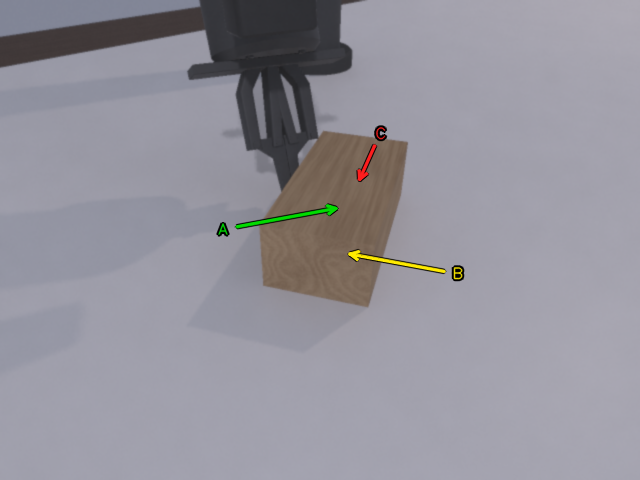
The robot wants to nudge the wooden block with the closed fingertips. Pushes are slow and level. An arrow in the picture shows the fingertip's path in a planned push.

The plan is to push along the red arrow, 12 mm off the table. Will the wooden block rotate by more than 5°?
No
